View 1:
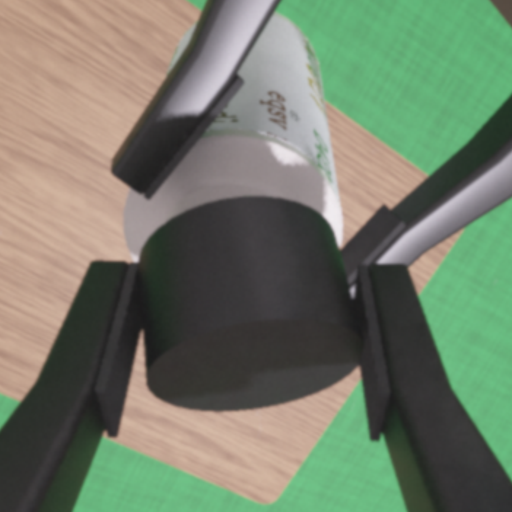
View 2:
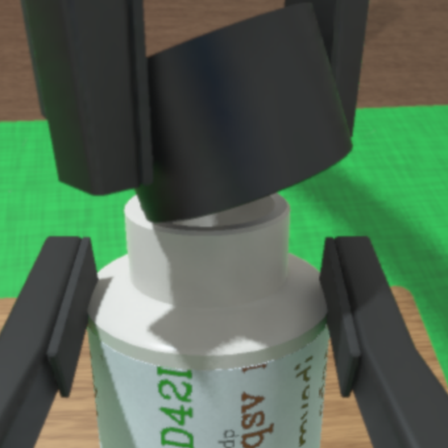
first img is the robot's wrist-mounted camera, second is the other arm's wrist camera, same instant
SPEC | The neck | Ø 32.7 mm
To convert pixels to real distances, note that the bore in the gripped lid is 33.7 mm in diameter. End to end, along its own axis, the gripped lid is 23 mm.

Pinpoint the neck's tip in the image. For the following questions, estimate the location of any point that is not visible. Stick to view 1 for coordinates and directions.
(228, 287)
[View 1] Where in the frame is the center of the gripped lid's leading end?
(238, 258)
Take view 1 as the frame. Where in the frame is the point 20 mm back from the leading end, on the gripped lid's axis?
(254, 354)
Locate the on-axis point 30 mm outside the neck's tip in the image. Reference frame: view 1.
(219, 397)
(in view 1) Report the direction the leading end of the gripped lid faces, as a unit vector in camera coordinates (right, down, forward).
[-0.15, -0.85, 0.50]
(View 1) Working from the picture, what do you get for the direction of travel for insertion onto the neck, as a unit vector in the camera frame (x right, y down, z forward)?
[0.02, -0.65, 0.76]
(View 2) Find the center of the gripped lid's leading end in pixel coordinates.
(247, 181)
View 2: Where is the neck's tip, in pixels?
(207, 202)
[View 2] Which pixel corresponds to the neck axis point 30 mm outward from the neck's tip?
(205, 41)
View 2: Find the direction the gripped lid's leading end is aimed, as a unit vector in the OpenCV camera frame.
[0.34, 0.91, 0.26]
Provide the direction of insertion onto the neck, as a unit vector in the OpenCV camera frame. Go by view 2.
[0.00, 0.92, 0.39]
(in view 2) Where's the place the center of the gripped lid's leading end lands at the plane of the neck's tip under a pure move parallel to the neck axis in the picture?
(246, 223)
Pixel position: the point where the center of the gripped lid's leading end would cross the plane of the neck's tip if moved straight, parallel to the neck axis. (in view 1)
(240, 234)
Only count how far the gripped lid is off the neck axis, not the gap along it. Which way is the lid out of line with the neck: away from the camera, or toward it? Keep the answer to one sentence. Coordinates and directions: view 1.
It is out of line toward the camera.
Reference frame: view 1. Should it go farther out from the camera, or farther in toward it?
Farther out from the camera, 14.0 mm.
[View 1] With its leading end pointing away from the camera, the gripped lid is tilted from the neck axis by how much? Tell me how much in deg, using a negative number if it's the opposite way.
-18
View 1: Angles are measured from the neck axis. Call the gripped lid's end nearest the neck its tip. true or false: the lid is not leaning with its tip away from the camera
true
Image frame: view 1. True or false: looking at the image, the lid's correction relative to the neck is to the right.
False
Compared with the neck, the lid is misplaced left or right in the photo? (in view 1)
Right
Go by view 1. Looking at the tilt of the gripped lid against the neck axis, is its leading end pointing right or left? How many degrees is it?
Left, 11°
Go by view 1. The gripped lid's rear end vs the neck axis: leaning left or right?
Right
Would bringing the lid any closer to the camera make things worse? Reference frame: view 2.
Yes
